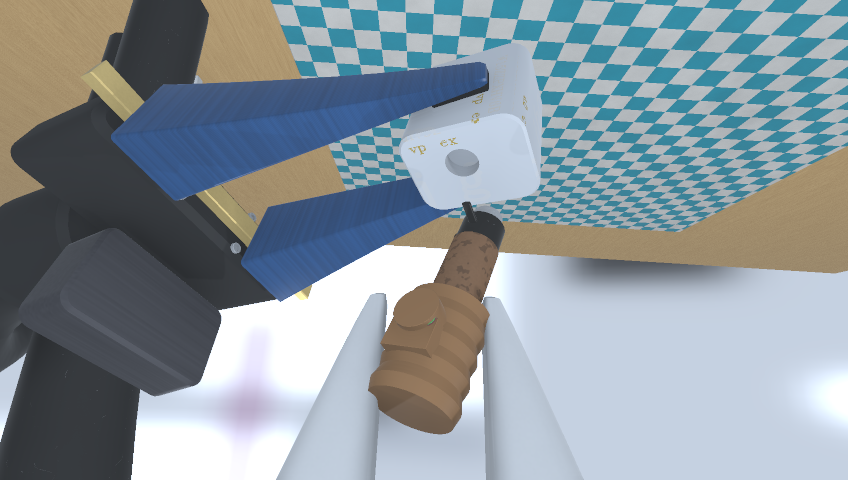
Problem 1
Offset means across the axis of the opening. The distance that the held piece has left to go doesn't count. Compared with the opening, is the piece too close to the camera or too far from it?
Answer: Too far
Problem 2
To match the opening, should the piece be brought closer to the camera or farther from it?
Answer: Closer
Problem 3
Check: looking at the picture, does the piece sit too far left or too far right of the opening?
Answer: Too far right
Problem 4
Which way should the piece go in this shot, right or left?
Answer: It should go left.
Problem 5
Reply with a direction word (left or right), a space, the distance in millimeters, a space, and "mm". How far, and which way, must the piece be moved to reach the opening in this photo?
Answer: left 11 mm
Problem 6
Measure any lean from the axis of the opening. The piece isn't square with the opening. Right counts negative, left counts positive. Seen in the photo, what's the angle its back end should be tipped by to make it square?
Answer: -10°
